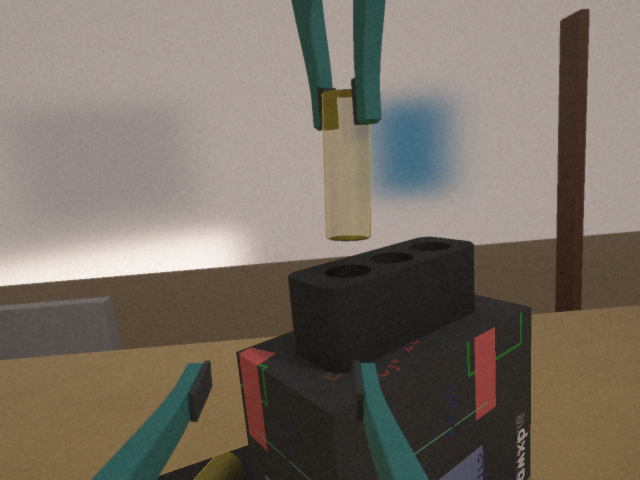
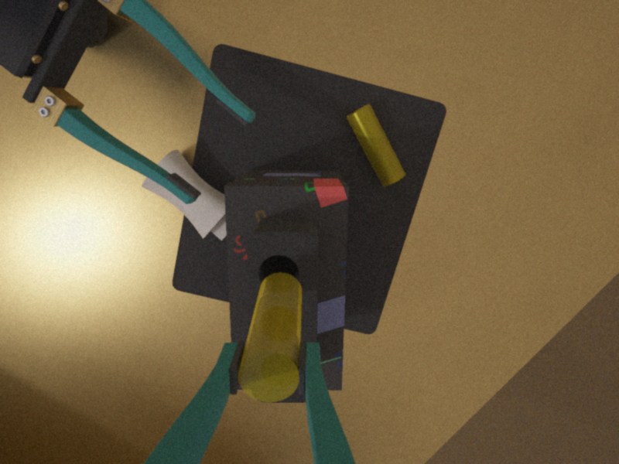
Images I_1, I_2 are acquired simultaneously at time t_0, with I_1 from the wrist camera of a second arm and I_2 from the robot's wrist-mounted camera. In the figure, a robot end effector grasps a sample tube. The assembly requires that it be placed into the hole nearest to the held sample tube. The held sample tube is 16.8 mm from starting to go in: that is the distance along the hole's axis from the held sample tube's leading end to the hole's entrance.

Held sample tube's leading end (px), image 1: (348, 238)
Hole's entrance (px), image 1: (348, 270)
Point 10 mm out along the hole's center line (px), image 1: (346, 252)
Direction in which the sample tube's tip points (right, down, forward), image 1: [0.03, 0.99, 0.14]
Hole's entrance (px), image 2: (278, 274)
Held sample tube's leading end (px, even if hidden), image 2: (280, 291)
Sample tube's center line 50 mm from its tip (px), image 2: (273, 341)
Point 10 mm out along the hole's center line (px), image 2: (277, 280)
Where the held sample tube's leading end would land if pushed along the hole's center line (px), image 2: (282, 280)
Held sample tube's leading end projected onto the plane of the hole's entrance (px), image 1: (350, 268)
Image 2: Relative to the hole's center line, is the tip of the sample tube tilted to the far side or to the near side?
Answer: Near side
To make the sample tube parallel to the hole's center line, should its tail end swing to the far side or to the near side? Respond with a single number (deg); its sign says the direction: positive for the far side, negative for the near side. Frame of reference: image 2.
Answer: -4
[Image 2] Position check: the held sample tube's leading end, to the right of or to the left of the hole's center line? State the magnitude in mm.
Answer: Right, 3.2 mm
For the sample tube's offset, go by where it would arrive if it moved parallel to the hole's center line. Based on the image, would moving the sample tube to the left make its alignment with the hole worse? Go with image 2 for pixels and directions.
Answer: No
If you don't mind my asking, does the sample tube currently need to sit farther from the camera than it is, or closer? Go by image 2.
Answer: closer
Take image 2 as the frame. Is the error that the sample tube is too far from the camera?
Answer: Yes
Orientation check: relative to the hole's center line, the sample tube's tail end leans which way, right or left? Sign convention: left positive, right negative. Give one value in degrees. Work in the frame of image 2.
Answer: -1
